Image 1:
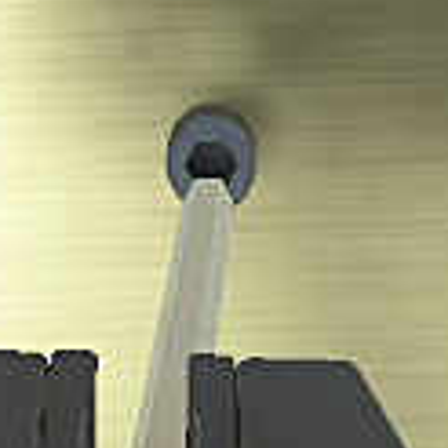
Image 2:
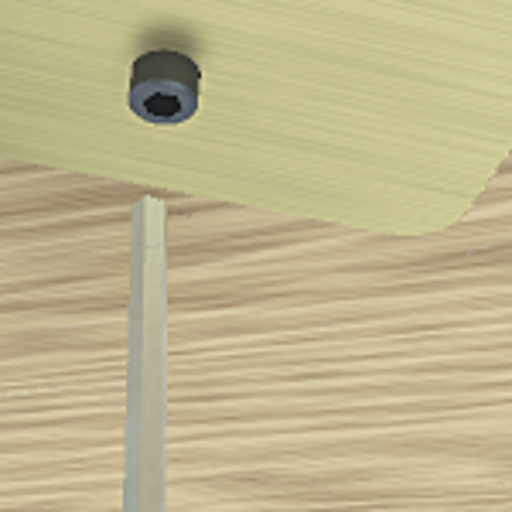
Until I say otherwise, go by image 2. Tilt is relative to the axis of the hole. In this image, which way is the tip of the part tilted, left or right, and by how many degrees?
Left, 4 degrees
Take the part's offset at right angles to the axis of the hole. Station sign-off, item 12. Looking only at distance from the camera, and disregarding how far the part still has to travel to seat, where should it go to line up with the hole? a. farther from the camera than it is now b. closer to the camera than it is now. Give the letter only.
b
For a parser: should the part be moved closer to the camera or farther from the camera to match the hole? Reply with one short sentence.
It should be moved closer to the camera.
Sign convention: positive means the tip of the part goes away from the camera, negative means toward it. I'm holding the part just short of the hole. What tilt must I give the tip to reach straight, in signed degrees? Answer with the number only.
-4
